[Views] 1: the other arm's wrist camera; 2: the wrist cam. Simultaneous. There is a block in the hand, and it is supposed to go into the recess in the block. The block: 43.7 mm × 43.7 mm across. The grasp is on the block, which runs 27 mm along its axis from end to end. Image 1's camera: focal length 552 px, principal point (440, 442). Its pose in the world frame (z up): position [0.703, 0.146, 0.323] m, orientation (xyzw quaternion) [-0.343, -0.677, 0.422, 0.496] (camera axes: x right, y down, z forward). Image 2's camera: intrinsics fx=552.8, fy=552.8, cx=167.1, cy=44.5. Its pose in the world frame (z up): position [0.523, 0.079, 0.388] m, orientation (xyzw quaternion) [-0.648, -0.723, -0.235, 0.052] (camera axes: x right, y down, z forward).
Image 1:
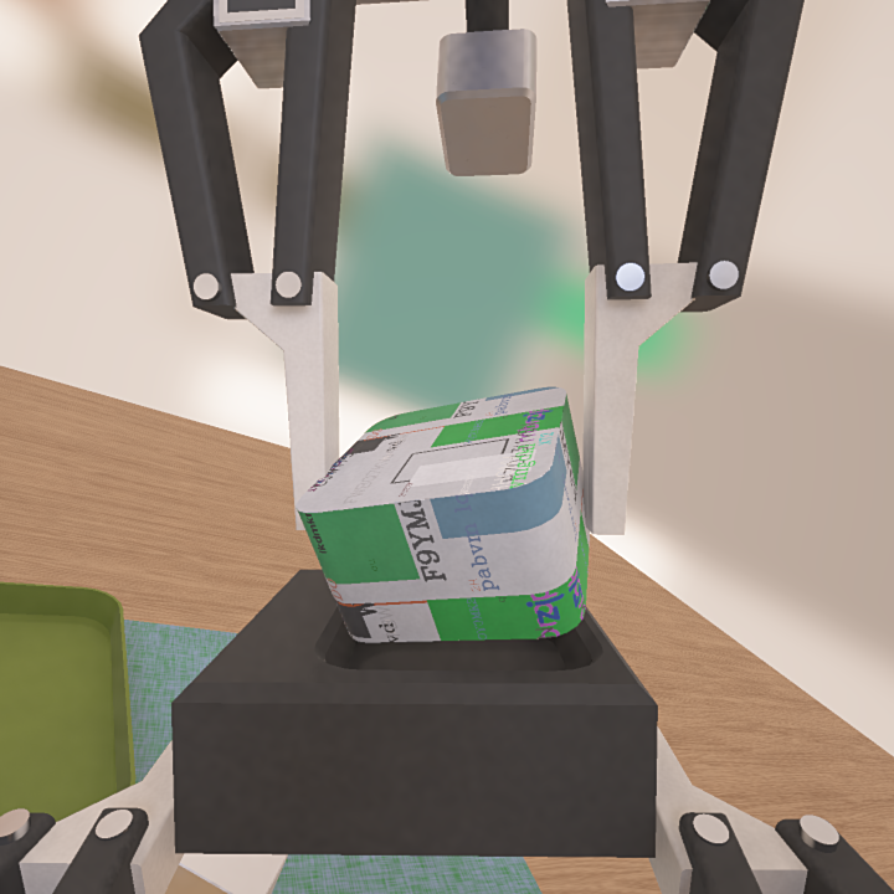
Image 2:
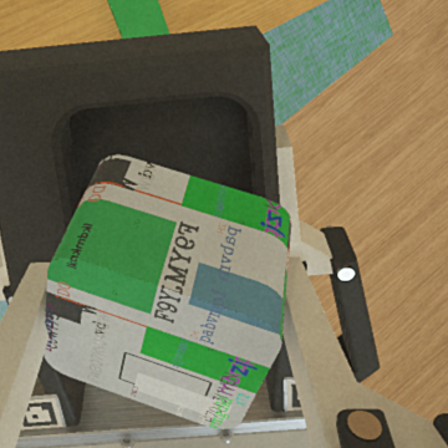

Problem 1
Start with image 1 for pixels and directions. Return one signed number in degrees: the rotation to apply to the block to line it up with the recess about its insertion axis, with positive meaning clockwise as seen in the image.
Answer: -17.7
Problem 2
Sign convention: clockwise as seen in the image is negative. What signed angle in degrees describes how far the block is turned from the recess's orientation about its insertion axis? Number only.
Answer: -17.7
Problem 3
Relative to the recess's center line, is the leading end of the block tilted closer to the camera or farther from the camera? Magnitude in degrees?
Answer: 18.6° farther
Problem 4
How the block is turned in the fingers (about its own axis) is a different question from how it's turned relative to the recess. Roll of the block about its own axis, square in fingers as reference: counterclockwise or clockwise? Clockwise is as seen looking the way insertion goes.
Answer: Clockwise
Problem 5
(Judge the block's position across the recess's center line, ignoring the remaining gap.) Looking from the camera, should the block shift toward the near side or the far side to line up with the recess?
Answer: Far side
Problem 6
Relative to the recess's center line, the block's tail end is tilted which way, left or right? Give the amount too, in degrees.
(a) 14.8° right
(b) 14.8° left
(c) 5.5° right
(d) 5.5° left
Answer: b
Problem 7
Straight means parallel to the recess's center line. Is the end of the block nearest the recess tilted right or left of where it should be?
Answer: right
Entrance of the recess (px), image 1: (456, 613)
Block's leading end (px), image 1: (477, 561)
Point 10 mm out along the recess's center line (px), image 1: (456, 566)
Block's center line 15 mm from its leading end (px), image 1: (457, 496)
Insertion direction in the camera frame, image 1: [0.00, 1.00, 0.05]
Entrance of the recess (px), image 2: (162, 194)
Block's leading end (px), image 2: (180, 240)
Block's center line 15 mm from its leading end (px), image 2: (164, 297)
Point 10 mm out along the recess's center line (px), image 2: (161, 215)
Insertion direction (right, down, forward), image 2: [0.02, -0.23, 0.97]
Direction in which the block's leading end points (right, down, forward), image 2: [0.25, -0.53, 0.81]
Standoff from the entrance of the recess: 12.5 mm
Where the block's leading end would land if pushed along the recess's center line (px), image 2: (180, 212)
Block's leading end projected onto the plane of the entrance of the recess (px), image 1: (477, 623)
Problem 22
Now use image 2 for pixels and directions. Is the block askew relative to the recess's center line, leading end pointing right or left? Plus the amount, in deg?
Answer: 13.1° right
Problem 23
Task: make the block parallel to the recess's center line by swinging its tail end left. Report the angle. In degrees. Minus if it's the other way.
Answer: -13.1
